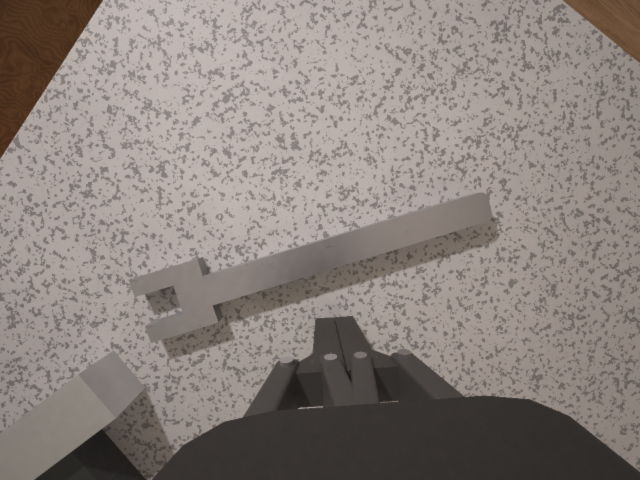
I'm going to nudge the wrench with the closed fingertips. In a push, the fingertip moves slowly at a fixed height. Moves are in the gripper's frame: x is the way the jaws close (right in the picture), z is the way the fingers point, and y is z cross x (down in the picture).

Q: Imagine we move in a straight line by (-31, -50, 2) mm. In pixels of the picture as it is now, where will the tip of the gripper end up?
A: (264, 231)

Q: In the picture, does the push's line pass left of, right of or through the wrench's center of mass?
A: Left of it

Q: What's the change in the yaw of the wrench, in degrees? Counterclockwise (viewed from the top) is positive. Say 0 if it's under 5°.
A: -14
